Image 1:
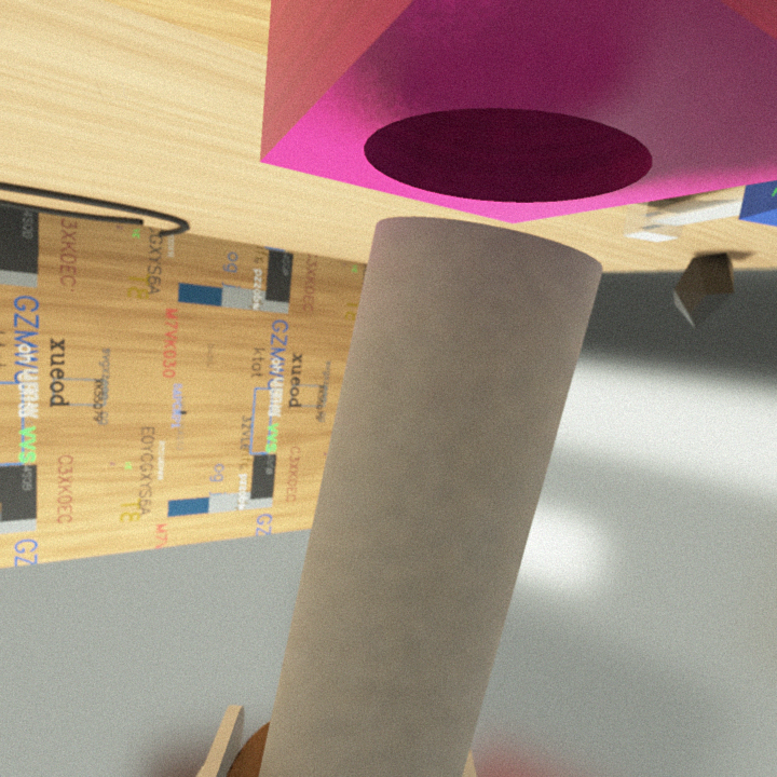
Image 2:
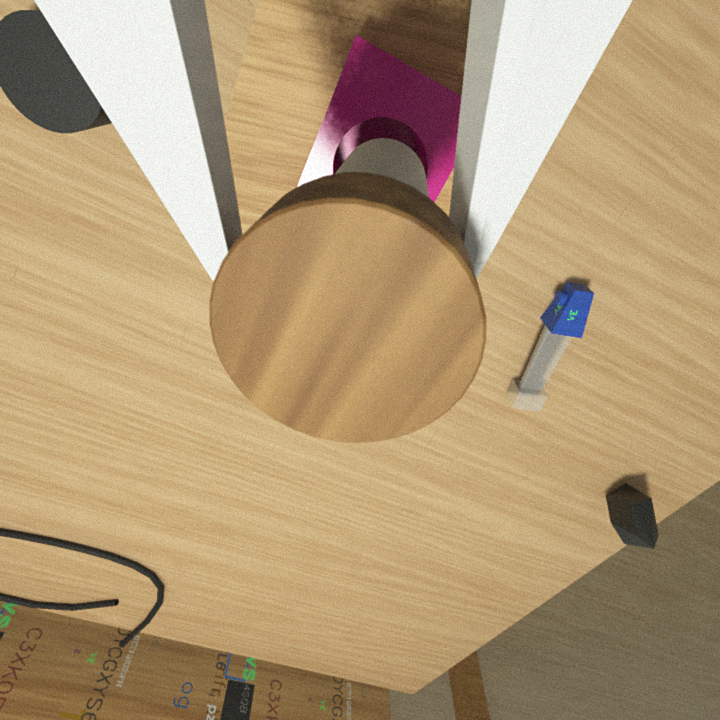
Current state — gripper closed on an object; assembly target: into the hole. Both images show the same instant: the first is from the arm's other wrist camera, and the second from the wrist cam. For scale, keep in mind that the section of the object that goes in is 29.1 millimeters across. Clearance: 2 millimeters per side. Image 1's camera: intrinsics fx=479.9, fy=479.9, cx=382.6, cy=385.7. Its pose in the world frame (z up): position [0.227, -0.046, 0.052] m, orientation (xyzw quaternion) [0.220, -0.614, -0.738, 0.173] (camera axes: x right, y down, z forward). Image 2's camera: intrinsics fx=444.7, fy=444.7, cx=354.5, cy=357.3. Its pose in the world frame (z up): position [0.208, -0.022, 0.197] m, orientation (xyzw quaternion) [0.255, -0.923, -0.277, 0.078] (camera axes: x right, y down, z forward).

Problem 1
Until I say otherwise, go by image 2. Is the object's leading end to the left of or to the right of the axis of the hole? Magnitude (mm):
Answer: Right, 0.3 mm

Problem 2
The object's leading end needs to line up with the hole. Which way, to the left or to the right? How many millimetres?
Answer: Left, 0.3 mm

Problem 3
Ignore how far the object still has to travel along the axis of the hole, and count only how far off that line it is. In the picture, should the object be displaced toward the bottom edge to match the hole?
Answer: No

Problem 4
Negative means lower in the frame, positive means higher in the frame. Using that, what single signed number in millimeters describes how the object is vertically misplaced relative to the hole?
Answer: -3.0 mm

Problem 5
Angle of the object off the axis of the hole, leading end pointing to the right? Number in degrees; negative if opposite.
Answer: +6

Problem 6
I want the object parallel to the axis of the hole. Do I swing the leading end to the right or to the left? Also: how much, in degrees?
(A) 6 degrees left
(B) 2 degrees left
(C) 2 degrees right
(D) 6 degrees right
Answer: A

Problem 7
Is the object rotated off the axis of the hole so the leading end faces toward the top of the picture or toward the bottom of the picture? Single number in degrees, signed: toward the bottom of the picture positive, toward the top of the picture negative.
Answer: +1
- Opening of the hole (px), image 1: (498, 167)
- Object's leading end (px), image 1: (484, 250)
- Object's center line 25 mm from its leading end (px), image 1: (439, 433)
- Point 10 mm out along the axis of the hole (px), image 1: (486, 252)
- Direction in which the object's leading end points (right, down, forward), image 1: [0.22, -0.97, -0.13]
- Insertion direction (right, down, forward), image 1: [0.11, -0.98, -0.15]
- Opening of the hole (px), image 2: (380, 171)
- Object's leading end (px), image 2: (382, 186)
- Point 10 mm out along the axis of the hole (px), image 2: (381, 177)
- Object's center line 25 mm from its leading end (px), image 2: (377, 205)
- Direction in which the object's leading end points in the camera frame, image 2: [0.10, -0.54, 0.84]
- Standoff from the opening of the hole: 9.4 mm
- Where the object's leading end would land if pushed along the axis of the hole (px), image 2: (380, 180)
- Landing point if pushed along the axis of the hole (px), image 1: (495, 175)

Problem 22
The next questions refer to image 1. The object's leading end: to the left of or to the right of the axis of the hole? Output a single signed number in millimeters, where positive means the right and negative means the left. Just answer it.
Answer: -0.3

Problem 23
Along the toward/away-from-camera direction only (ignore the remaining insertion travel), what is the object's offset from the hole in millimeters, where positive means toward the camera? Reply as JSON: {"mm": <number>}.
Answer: {"mm": -3.0}
